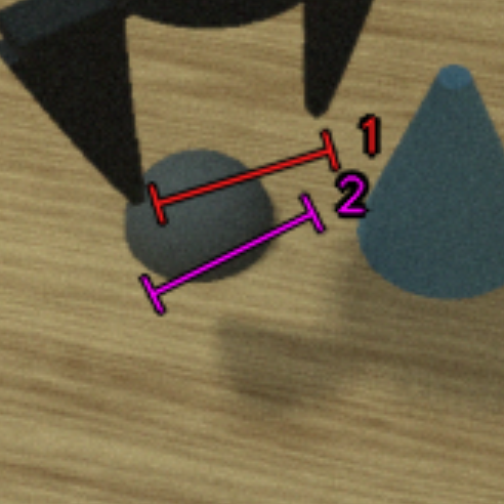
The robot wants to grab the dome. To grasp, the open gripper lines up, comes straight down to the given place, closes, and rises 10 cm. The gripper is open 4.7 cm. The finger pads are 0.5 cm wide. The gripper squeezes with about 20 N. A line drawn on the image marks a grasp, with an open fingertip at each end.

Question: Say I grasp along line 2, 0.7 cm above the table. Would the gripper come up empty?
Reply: Yes
